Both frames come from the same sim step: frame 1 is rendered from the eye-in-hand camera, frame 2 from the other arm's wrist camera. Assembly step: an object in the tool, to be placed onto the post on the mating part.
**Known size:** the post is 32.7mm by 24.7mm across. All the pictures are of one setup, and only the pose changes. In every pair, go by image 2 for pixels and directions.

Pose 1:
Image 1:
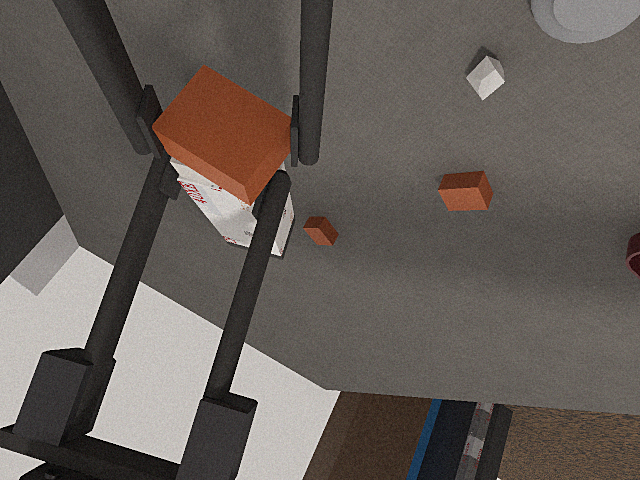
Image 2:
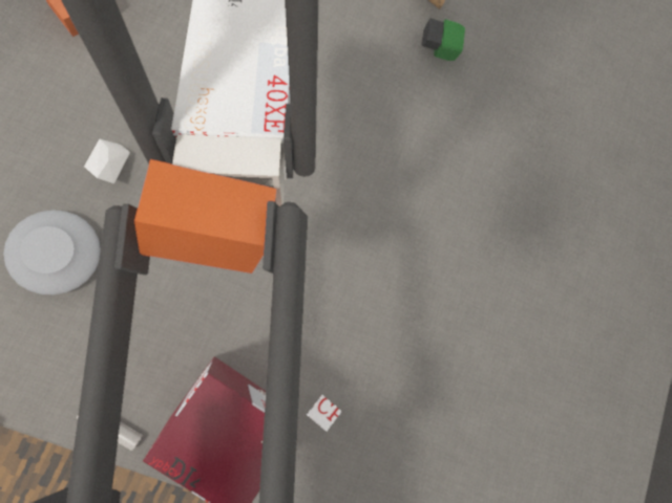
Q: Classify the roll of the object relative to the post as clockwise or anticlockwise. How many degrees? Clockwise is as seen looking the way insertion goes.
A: clockwise, 17 degrees
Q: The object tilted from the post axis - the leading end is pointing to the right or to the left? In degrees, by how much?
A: right, 3 degrees
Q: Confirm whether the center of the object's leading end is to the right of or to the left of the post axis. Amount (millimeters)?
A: left, 6.3 mm

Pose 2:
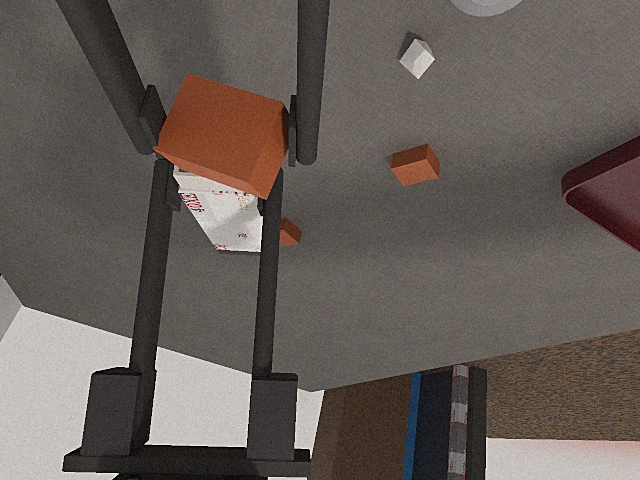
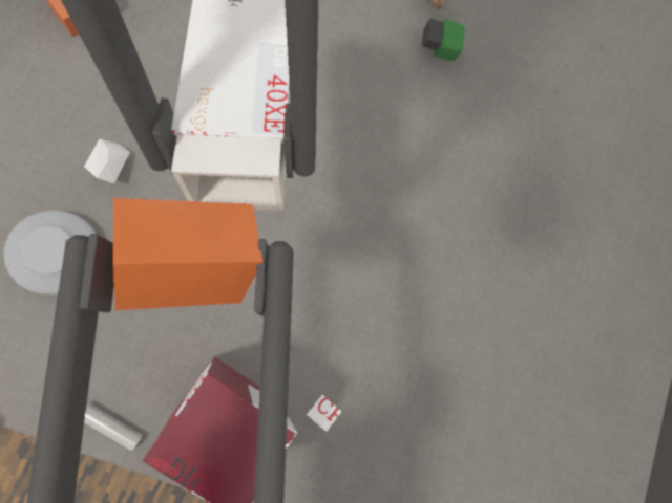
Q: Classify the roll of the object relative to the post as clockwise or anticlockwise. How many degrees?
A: clockwise, 20 degrees
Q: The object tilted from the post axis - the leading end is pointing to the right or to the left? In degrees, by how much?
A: left, 11 degrees
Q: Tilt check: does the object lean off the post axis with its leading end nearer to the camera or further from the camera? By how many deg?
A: further, 10 degrees
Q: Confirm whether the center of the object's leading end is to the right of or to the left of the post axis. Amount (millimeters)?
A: left, 13.7 mm

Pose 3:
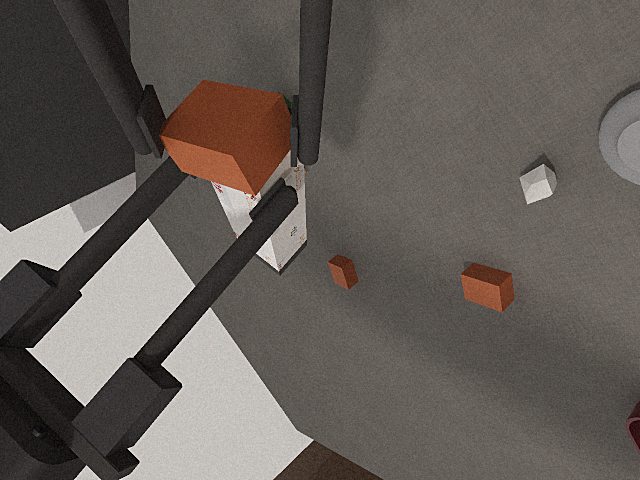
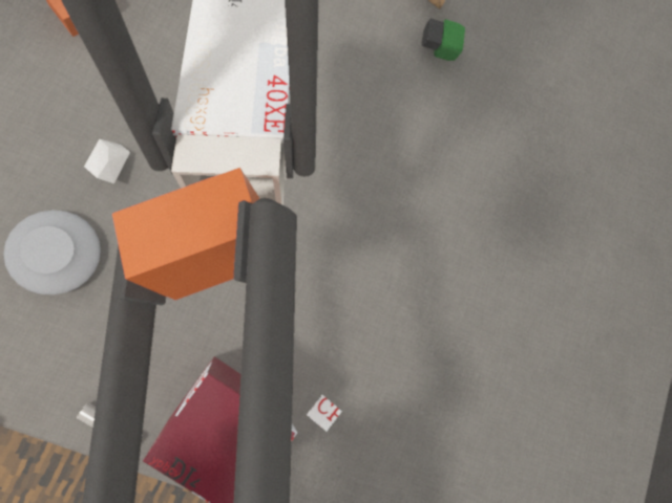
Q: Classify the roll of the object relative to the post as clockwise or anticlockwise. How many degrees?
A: anticlockwise, 10 degrees
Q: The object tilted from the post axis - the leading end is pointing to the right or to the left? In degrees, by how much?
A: left, 19 degrees
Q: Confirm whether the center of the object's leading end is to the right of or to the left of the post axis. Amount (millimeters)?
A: left, 9.9 mm
